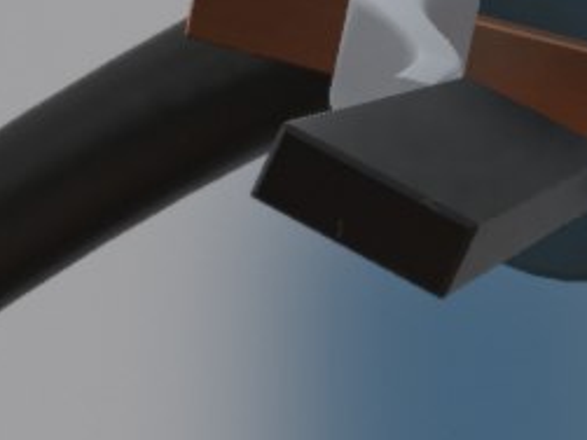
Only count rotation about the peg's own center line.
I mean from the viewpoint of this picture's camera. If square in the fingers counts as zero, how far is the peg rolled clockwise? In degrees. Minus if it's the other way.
12
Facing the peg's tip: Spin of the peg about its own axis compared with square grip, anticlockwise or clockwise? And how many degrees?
12° clockwise
